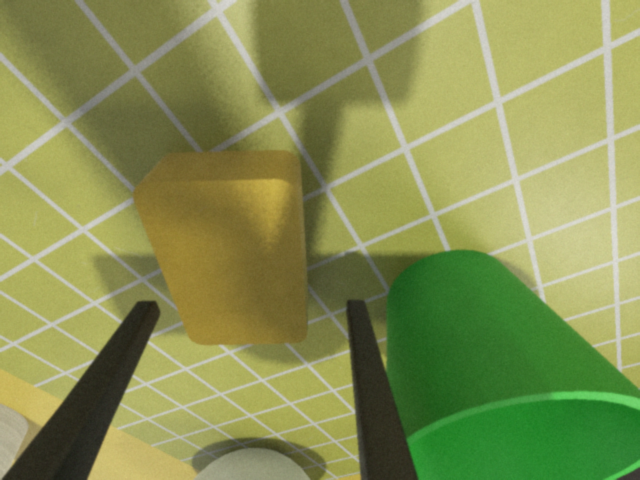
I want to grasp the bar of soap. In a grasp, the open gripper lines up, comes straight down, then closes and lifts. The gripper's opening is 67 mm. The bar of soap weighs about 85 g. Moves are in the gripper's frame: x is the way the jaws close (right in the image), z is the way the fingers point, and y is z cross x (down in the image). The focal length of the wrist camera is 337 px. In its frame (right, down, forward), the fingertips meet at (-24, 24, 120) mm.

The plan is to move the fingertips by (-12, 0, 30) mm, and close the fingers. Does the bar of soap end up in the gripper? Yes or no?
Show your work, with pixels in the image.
Open fingertips: (156, 254) and (313, 254)
Their height above the table: 8 mm
Way in: clear.
The fingers overlap it by 16 mm from their tips.
Width at the pads: 53 mm
Once gripped, the pads press on it head-on.
Weight: about 85 g
Center of mass: (239, 258), 2 mm horizontally from the middle of where it's gripped
The pads can hold that.
Answer: Yes

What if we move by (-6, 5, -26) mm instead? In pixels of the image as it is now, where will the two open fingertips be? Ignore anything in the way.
(110, 382) and (331, 380)

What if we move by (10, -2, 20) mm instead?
(200, 265) and (367, 265)

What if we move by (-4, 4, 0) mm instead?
(150, 315) and (334, 314)

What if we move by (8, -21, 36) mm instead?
(198, 205) and (363, 204)
